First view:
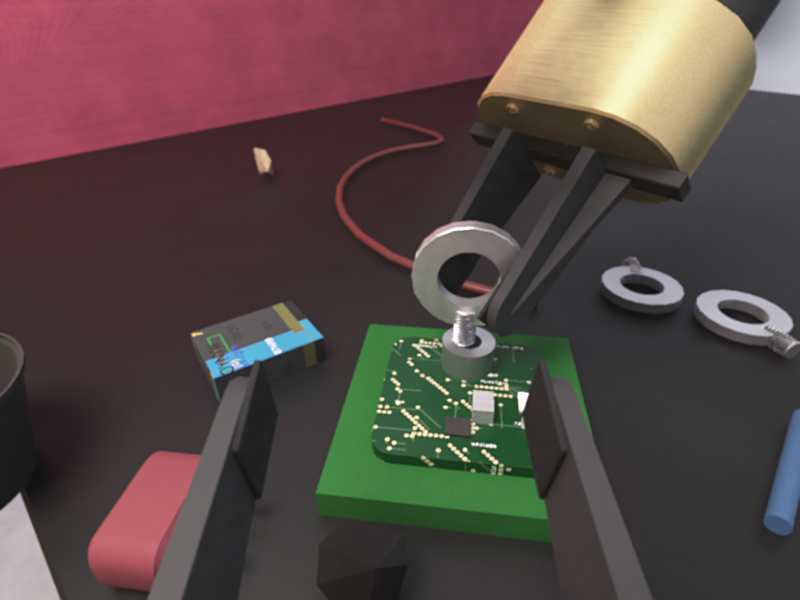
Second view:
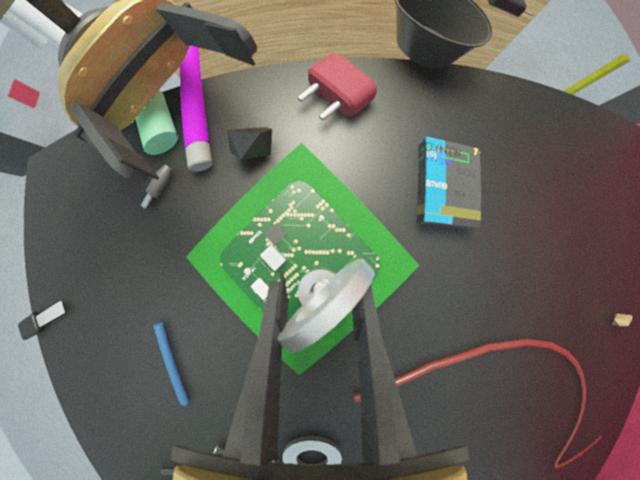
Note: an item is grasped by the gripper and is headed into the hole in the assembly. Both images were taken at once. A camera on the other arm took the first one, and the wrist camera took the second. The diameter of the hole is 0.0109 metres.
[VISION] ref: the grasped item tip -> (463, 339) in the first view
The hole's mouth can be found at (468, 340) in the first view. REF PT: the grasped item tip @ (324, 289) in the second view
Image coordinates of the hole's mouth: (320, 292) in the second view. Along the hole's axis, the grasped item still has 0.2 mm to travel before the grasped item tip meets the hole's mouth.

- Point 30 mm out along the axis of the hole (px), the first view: (473, 278)
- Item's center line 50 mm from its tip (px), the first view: (472, 230)
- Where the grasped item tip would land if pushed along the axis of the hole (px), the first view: (463, 340)

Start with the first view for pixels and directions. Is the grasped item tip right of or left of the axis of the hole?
Left

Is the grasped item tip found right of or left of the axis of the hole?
Left
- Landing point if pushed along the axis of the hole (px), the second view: (324, 289)
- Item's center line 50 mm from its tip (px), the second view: (324, 319)
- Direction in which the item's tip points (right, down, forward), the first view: [0.00, 0.84, 0.55]
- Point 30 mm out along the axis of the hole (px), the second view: (320, 307)

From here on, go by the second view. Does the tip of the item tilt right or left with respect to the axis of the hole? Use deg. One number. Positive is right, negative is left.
1
